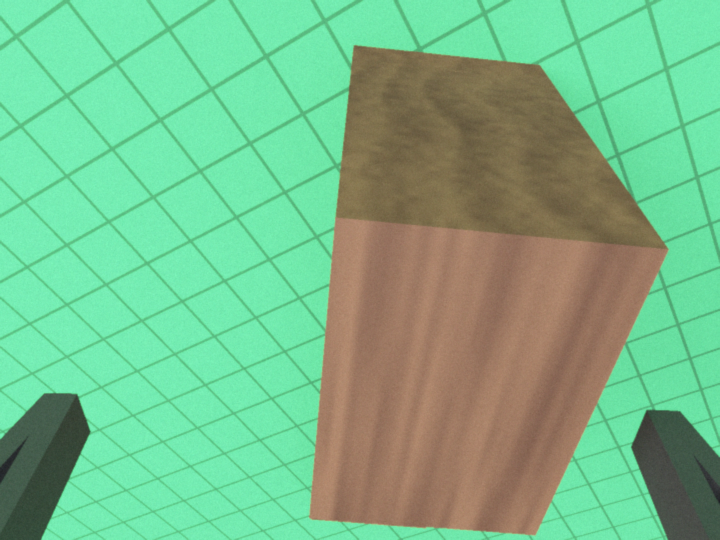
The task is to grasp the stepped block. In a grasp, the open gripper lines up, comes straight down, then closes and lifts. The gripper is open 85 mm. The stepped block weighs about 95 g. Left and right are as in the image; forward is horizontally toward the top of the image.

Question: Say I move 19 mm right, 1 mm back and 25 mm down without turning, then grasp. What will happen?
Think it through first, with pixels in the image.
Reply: Open fingertips: (239, 314) and (694, 326)
Their height above the table: 31 mm
Way in: clear.
The fingers overlap it by 33 mm from their tips.
Width at the pads: 36 mm
Once gripped, the pads press on it head-on.
Weight: about 95 g
Center of mass: (422, 309), 2 mm horizontally from the middle of where it's gripped
The pads can hold that.
Answer: It's held firmly, and lifts cleanly.

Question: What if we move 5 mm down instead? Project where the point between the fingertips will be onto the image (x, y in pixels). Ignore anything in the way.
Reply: (361, 394)

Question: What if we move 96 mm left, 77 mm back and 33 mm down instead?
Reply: (10, 511)

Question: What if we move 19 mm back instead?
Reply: (360, 496)

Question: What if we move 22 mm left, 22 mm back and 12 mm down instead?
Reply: (244, 450)

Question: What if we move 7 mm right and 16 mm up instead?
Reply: (412, 512)

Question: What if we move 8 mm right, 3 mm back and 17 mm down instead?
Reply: (406, 358)

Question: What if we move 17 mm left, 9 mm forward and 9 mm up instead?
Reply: (229, 422)
